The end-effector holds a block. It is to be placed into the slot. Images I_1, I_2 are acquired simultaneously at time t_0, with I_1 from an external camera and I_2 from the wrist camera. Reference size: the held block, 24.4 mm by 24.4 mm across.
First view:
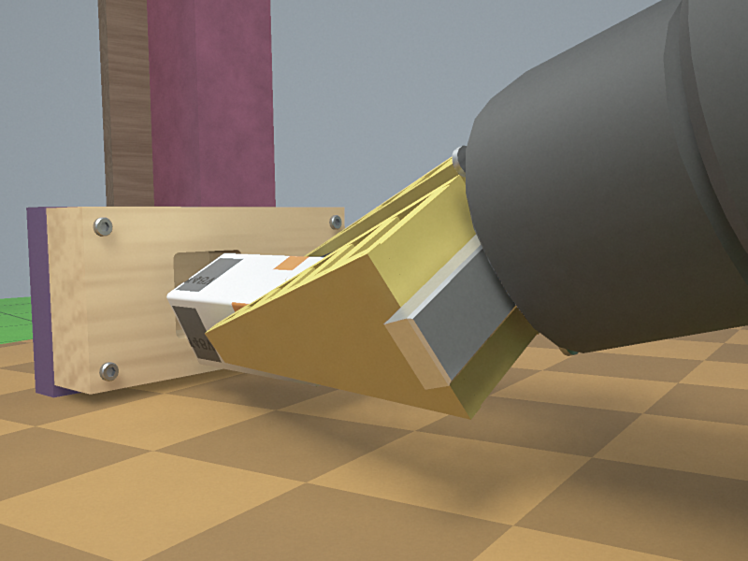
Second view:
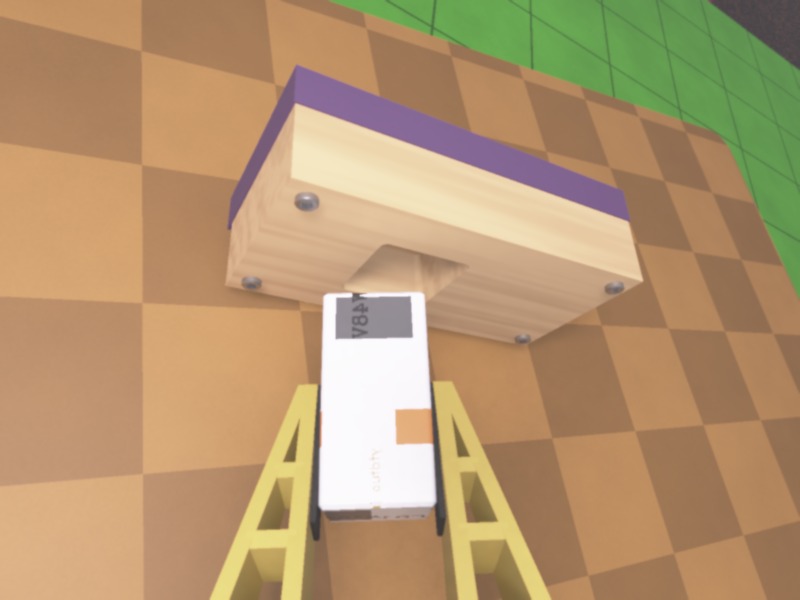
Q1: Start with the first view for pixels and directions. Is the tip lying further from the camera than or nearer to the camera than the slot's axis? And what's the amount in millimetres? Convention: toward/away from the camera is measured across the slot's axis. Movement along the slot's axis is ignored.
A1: nearer, 6.6 mm
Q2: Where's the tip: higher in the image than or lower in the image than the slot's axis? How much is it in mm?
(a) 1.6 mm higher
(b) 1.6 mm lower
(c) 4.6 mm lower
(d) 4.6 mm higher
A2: c
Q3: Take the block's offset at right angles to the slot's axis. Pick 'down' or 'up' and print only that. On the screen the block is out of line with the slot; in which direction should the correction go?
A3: up
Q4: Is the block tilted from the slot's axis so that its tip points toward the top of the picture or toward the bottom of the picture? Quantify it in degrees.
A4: 0°
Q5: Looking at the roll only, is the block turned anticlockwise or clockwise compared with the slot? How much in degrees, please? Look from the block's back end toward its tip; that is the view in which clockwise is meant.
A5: anticlockwise, 27°
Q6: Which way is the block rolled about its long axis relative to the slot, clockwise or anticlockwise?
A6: anticlockwise
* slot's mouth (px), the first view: [209, 292]
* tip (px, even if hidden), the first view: [211, 308]
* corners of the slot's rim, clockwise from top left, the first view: [173, 252], [241, 249], [243, 329], [176, 339]
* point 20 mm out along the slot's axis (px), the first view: [251, 296]
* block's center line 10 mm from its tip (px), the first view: [233, 310]
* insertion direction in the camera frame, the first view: [-0.75, -0.04, 0.66]
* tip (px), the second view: [374, 312]
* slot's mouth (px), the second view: [404, 277]
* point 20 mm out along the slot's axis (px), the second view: [407, 346]
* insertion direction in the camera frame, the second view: [-0.04, -0.89, 0.45]
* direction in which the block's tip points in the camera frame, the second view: [-0.03, -0.90, 0.44]
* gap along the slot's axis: 10.4 mm
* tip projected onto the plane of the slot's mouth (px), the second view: [373, 277]
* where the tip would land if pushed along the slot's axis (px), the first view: [190, 306]
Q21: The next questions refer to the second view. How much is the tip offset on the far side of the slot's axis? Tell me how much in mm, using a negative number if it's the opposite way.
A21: -0.5
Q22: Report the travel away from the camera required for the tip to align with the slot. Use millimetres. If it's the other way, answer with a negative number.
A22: +0.5
